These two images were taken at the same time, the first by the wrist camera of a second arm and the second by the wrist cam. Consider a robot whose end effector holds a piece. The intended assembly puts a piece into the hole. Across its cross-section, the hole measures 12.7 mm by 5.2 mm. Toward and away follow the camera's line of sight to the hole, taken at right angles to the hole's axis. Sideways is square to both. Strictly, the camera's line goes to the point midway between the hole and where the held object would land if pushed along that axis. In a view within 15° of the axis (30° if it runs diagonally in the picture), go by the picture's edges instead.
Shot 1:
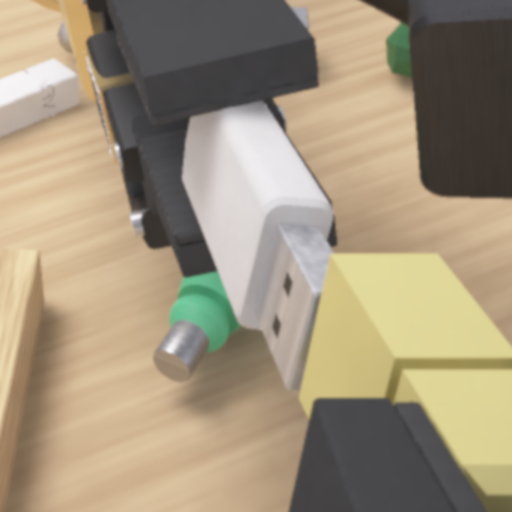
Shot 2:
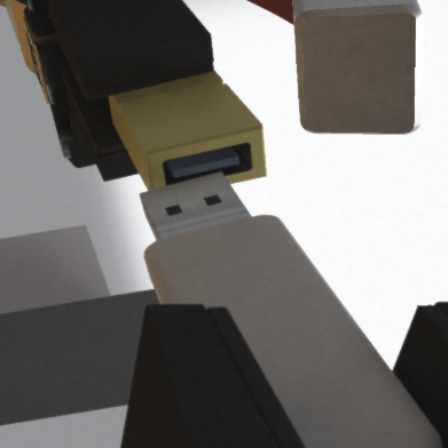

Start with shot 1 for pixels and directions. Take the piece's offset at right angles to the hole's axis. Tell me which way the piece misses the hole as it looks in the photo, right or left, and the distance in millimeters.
Left, 4 millimeters
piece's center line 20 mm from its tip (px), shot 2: (238, 293)
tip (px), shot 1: (323, 345)
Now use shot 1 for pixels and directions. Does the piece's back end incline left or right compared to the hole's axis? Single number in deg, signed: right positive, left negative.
1
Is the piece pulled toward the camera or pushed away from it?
pushed
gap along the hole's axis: 3 mm
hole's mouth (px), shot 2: (207, 165)
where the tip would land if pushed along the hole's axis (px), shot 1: (334, 365)
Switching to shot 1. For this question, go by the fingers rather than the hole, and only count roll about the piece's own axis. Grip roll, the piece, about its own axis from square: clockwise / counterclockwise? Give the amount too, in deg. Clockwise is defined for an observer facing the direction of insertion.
19 degrees counterclockwise
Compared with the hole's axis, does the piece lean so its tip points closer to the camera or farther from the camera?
closer
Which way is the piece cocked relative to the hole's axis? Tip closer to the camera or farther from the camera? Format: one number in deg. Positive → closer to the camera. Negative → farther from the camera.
2
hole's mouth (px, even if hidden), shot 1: (363, 325)
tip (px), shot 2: (182, 193)
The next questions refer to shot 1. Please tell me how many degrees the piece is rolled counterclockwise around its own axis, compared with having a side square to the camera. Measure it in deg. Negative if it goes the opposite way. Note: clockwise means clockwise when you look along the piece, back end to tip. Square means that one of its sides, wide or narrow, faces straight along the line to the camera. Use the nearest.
33
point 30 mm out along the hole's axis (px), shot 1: (259, 155)
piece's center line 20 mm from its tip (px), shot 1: (264, 227)
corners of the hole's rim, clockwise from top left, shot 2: (162, 161), (250, 141), (252, 170), (166, 188)
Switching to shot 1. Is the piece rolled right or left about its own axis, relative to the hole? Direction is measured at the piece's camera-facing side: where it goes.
right
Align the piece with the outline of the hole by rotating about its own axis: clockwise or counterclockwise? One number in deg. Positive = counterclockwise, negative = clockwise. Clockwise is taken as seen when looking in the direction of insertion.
-4
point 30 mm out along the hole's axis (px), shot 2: (317, 327)
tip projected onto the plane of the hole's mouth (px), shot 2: (176, 182)
